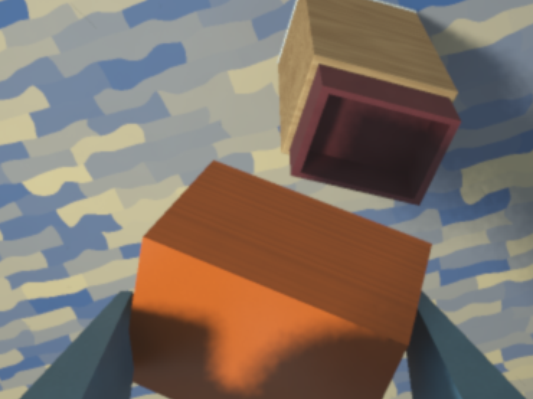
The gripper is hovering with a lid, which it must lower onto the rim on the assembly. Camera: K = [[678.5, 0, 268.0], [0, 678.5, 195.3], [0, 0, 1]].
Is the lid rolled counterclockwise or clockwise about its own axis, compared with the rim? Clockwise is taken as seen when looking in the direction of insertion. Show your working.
Across its leading end, its midline runs from [199, 227] to [402, 308]
Matched to the rim, that would run from [200, 222] to [400, 312]
So it's rolled about 3° counterclockwise
Answer: Counterclockwise
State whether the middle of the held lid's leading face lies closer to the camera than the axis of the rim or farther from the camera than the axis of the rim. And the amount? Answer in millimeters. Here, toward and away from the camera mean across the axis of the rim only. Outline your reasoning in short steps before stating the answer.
Leading end at [298, 266], rim at [373, 149]
Gap along the axis ≈ 68.8 mm
Pushed straight on, it lands at [290, 125]
Its miss has a component of 37.1 px closer to the camera
Scale that way ≈ 2.7 px/mm
Offset = 37.1 / 2.7 = 13.7 mm
Answer: Closer, 13.7 mm
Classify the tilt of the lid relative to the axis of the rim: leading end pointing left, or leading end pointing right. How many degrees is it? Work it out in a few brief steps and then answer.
Leading end at [298, 266]
30 mm back along its center line: [255, 350]
If it were straight, that would be at [304, 365]
The difference has a component of 45.7 px left
At about 5.01 px/mm, that's 45.7 / 5.01 = 9.1 mm
Its rear end leans asin(9.1 / 30) = 18° that way, so its leading end points right
Answer: Right, 18°
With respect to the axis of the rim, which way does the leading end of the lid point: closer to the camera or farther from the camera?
Farther
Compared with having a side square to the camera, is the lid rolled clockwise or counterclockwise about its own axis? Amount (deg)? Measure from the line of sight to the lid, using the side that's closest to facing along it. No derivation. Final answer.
Counterclockwise, 7°
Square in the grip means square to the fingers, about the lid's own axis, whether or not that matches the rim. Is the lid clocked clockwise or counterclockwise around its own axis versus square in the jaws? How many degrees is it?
Clockwise, 14°
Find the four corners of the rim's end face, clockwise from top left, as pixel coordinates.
[322, 85], [461, 121], [419, 206], [290, 175]
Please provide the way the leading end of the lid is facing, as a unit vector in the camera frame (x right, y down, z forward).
[0.32, -0.47, 0.82]
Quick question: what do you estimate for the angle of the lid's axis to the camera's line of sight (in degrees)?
38°
